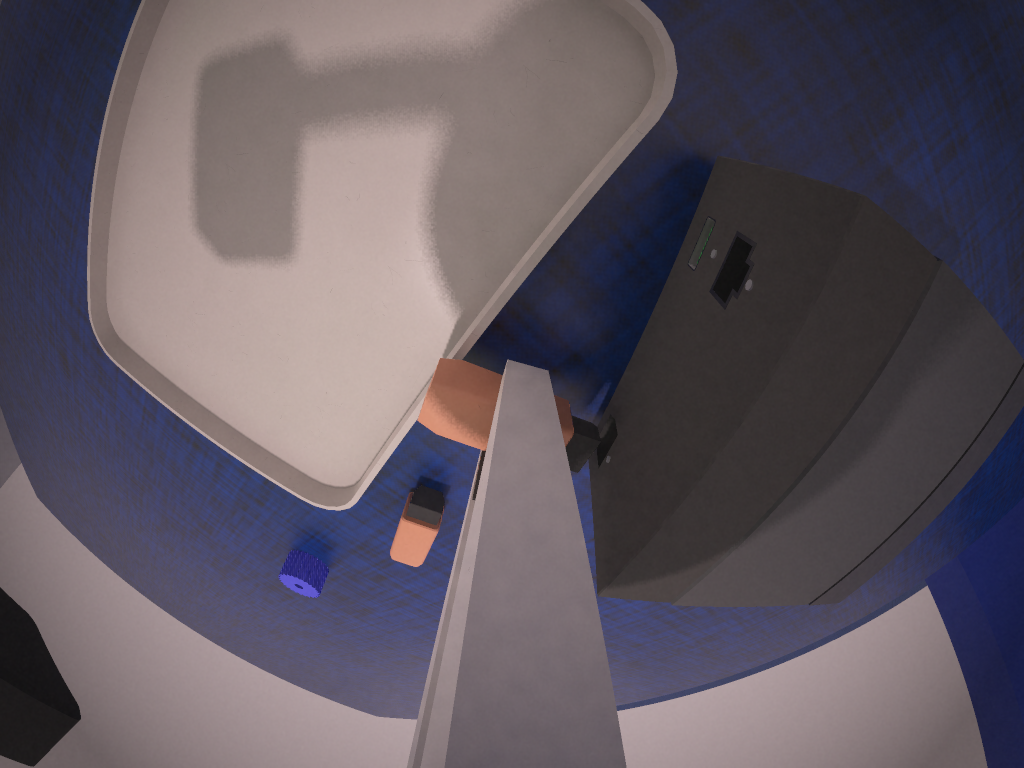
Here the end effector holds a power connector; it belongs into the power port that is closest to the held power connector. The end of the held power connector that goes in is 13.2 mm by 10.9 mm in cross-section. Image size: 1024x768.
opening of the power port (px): (606, 438)
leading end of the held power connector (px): (587, 445)
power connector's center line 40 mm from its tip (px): (458, 399)
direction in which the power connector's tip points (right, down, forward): [0.91, 0.35, 0.21]
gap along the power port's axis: 4.6 mm
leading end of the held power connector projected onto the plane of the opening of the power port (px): (601, 449)
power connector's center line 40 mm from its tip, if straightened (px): (454, 412)
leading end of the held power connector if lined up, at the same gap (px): (591, 435)

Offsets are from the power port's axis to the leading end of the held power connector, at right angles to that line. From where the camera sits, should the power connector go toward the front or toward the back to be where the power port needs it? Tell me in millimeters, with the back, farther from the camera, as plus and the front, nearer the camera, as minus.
-1.6 mm

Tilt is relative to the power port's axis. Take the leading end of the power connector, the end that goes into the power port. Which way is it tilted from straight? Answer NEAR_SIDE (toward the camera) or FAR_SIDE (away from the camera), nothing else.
FAR_SIDE

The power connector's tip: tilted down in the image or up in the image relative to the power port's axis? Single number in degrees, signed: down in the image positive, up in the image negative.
5

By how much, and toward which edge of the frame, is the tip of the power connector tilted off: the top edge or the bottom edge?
5° toward the bottom edge
